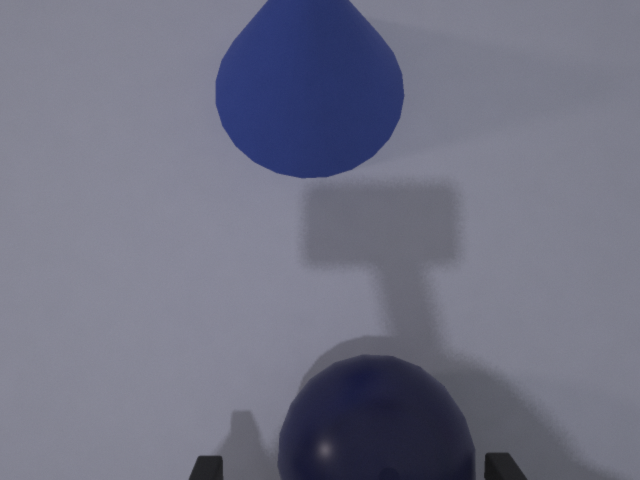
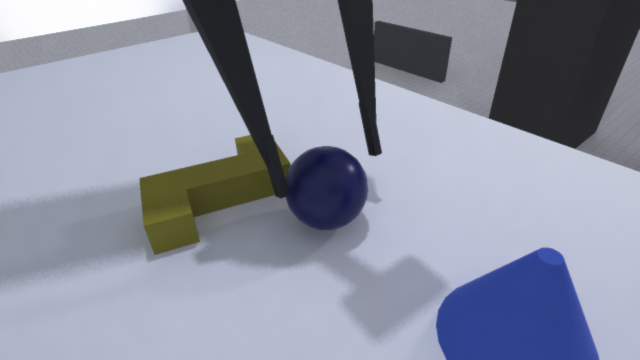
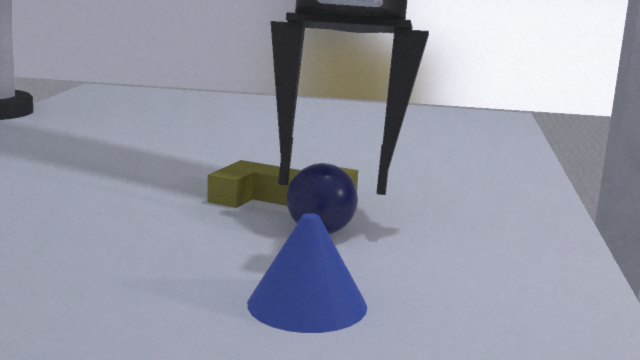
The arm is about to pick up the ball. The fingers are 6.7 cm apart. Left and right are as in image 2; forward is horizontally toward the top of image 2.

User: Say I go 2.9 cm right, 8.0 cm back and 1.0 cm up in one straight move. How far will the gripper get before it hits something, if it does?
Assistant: All the way
